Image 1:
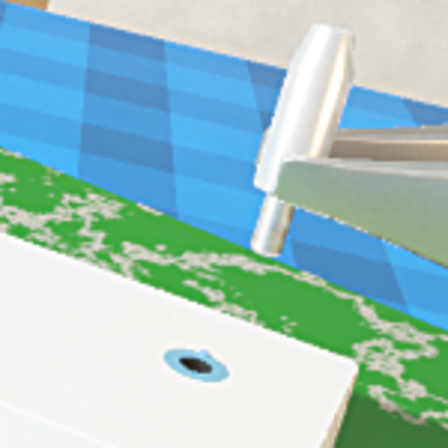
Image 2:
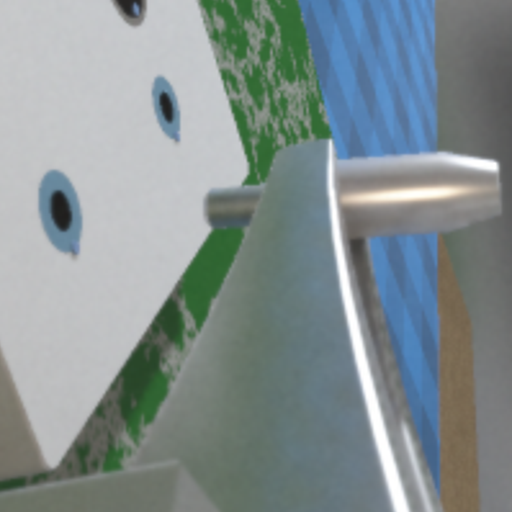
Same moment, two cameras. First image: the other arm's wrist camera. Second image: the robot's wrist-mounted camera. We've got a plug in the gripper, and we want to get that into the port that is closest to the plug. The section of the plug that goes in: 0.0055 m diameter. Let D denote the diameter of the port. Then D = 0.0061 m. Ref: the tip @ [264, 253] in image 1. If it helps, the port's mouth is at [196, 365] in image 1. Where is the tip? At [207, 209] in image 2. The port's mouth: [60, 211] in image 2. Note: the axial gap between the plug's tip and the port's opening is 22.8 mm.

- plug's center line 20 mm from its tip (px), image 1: [299, 141]
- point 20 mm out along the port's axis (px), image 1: [226, 261]
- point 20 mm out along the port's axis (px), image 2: [193, 182]
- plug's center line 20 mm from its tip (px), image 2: [353, 198]
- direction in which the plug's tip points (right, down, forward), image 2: [-0.99, 0.08, 0.08]
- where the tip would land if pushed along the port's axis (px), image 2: [51, 242]
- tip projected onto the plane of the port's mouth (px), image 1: [228, 371]
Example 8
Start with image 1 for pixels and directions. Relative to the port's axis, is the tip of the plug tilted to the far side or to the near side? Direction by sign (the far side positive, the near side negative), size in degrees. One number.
-8
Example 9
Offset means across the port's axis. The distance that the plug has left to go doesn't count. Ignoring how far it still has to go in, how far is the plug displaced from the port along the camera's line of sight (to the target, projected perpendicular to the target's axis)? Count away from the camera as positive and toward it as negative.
+1.7 mm
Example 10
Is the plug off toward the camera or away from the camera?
away from the camera
